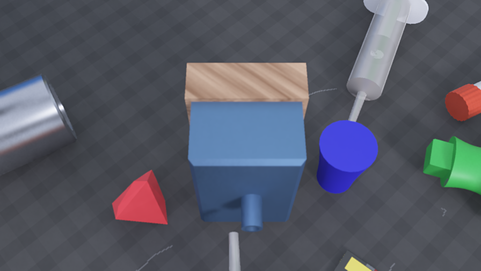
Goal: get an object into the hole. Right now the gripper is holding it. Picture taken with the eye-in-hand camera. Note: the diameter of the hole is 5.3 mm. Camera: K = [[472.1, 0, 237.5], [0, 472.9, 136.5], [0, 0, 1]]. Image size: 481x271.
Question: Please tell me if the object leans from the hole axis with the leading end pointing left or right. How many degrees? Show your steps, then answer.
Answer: Leading end at (233, 233)
10 mm back along its center line: (234, 260)
If it were straight, that would be at (233, 260)
The difference has a component of 1.2 px right
At about 2.77 px/mm, that's 1.2 / 2.77 = 0.4 mm
Its tail end leans asin(0.4 / 10) = 2° that way, so its leading end points left
Answer: 2° left
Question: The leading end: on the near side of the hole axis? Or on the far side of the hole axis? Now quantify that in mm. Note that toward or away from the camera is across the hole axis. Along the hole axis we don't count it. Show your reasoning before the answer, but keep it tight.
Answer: Leading end at (233, 233), hole at (251, 228)
Gap along the axis ≈ 0.2 mm
Pushed straight in, it lands at (233, 232)
Its miss has a component of 4.0 px to the far side
Scale that way ≈ 0.81 px/mm
Offset = 4.0 / 0.81 = 4.9 mm
Answer: 4.9 mm to the far side
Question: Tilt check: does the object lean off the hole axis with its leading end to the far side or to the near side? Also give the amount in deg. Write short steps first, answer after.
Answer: Leading end at (233, 233)
10 mm back along its center line: (234, 260)
If it were straight, that would be at (233, 260)
The difference has a component of 0.2 px to the near side
At about 0.67 px/mm, that's 0.2 / 0.67 = 0.3 mm
Its tail end leans asin(0.3 / 10) = 2° that way, so its leading end points to the far side
Answer: 2° to the far side
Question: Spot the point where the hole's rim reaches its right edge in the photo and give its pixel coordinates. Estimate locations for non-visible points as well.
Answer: (259, 228)
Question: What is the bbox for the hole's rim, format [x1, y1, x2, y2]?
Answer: [244, 226, 259, 230]
